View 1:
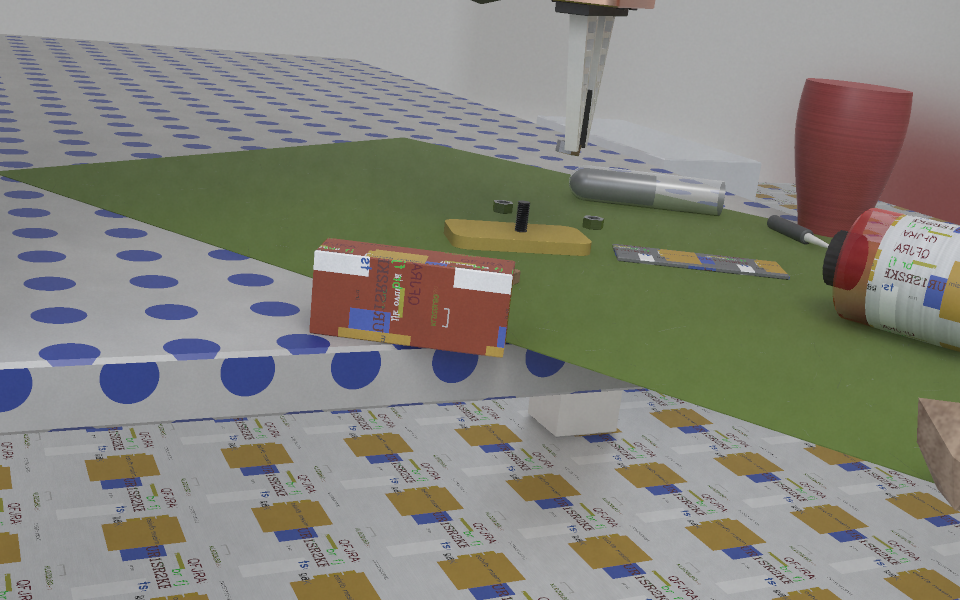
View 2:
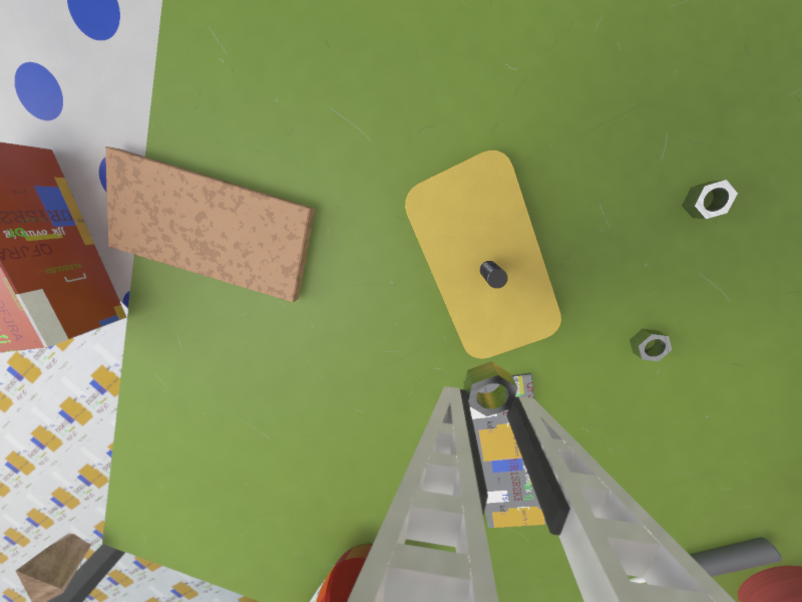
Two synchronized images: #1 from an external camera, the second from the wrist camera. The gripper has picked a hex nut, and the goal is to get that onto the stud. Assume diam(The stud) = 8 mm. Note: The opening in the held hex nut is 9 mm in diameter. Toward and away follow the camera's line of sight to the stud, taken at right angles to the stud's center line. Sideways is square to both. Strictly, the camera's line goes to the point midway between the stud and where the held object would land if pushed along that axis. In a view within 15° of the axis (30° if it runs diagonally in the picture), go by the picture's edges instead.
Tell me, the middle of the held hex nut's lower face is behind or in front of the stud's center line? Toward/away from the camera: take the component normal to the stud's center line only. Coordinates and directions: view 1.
in front
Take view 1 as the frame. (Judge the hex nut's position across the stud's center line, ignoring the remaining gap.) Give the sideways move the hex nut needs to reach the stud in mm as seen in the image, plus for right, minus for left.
-22 mm
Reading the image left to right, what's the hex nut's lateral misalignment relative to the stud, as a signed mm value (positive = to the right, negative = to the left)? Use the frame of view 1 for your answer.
+22 mm
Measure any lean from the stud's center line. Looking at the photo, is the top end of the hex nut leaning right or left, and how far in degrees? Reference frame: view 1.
Right, 6°
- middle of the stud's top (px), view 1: [524, 201]
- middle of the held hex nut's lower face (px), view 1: [566, 153]
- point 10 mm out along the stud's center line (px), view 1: [526, 185]
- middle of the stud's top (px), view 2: [497, 279]
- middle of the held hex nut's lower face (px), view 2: [485, 381]
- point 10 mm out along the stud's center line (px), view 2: [504, 285]
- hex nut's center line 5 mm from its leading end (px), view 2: [490, 392]
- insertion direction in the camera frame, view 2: [0.09, -0.31, 0.95]
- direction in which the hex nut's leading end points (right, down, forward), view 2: [-0.01, -0.39, 0.92]
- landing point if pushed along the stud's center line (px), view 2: [470, 334]
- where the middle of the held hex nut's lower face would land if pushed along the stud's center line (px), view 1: [559, 210]
